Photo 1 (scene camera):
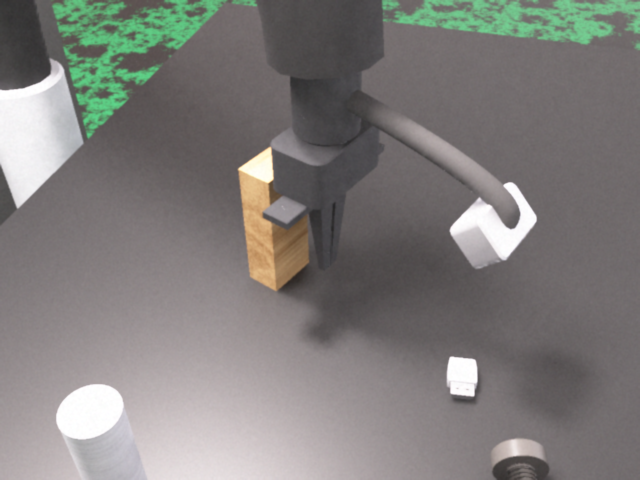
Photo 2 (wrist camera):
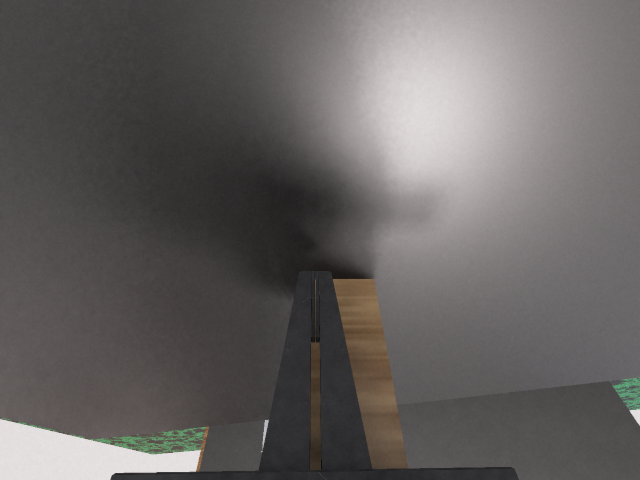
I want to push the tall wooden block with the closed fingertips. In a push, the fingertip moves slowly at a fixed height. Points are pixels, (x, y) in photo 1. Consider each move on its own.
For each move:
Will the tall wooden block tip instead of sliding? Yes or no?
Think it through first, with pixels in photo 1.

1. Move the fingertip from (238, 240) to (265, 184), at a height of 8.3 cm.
Center of mass: (276, 219)
The push is 8.3 cm up, and the edge of the base is 2.1 cm past the center of mass.
Tipping takes table friction over about 0.3, and most tables have more.
Answer: Yes

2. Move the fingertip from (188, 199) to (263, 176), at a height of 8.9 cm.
Center of mass: (276, 219)
The push is 8.9 cm up, and the edge of the base is 2.2 cm past the center of mass.
Tipping takes table friction over about 0.2, and most tables have more.
Answer: Yes
